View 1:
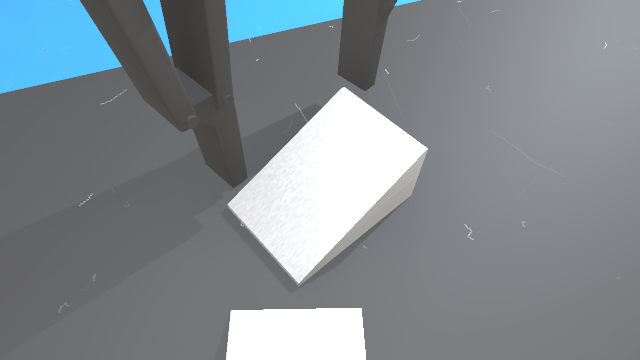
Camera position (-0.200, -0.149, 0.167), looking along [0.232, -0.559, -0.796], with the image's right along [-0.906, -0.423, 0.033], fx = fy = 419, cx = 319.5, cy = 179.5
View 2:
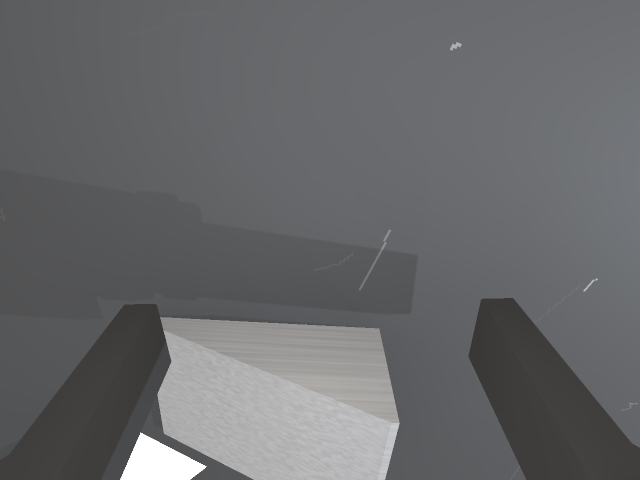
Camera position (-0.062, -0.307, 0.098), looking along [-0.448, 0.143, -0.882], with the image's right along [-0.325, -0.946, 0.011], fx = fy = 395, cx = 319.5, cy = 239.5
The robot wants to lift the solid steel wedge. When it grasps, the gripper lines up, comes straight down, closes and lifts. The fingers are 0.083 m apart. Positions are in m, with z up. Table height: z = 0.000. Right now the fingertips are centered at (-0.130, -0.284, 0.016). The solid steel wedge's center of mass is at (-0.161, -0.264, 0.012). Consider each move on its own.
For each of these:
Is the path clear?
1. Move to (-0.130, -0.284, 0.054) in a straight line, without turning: Yes.
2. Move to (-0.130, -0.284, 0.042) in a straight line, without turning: Yes.
